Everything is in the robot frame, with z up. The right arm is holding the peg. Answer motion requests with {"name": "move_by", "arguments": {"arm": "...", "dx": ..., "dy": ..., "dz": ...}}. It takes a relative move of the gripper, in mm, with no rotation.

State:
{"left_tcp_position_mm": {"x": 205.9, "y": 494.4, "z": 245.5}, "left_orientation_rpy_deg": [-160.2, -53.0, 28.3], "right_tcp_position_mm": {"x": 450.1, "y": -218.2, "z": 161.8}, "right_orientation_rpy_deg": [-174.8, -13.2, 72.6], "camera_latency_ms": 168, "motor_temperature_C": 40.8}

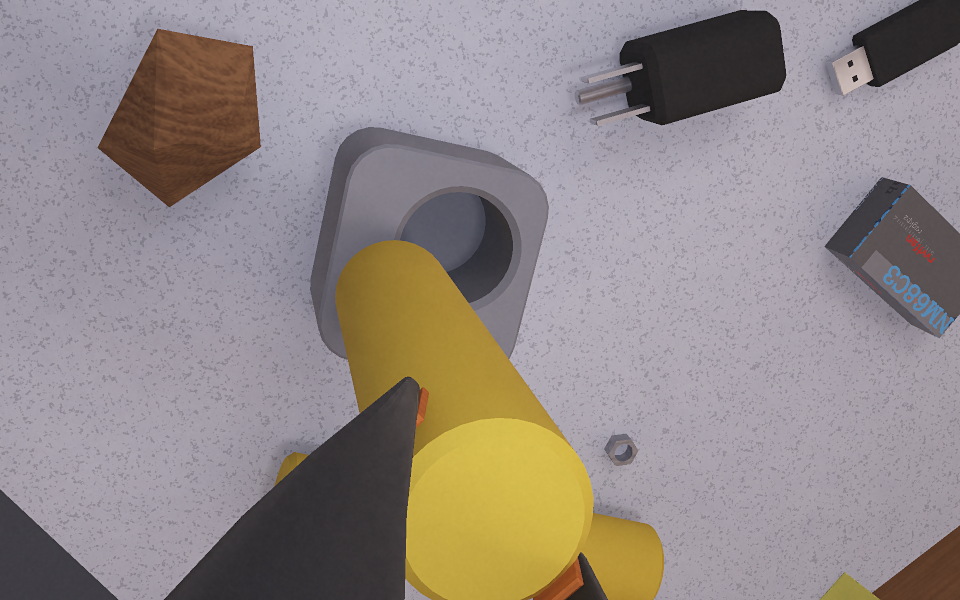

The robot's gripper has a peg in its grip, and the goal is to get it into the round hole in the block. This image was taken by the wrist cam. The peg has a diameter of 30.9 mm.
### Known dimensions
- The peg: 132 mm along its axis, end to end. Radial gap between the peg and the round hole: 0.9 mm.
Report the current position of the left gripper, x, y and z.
{"x": 205.9, "y": 494.4, "z": 245.5}
